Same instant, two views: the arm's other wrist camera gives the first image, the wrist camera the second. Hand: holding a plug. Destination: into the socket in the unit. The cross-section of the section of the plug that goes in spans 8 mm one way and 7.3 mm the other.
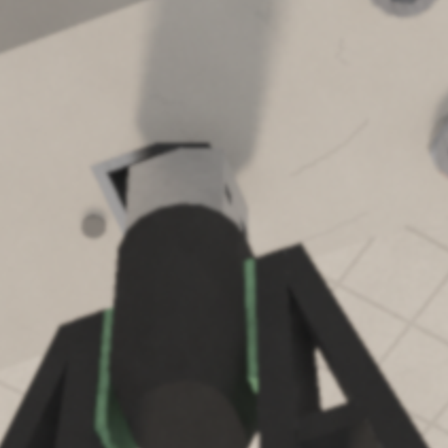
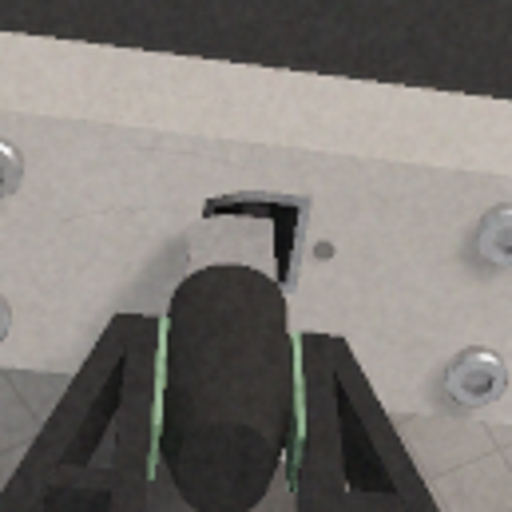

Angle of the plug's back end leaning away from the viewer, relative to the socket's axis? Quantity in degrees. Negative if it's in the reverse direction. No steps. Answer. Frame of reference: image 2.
0
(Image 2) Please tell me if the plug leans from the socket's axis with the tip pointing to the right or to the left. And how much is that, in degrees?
2° left
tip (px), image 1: (192, 190)
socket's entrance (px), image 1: (169, 198)
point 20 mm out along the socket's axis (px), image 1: (172, 336)
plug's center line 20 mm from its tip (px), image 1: (190, 332)
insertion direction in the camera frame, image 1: [-0.10, -0.43, 0.90]
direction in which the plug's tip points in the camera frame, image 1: [-0.07, -0.44, 0.89]
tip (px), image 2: (226, 252)
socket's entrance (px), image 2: (252, 240)
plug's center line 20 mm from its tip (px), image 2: (225, 378)
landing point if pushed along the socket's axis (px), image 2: (227, 244)
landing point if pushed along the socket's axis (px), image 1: (191, 181)
